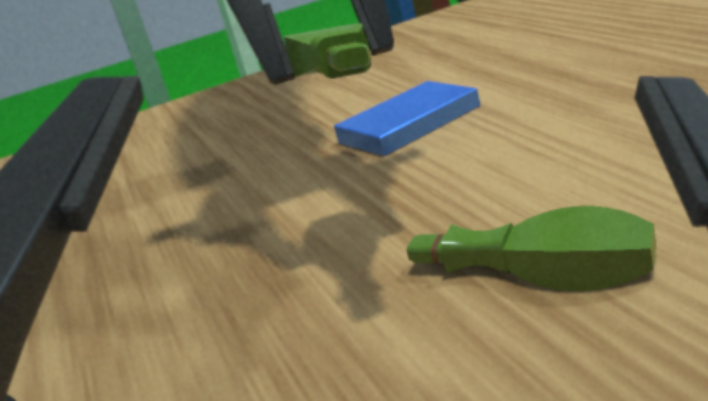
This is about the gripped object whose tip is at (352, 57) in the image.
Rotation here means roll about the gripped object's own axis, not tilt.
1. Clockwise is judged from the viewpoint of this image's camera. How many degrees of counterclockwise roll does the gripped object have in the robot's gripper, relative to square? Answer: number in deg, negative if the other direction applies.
-6
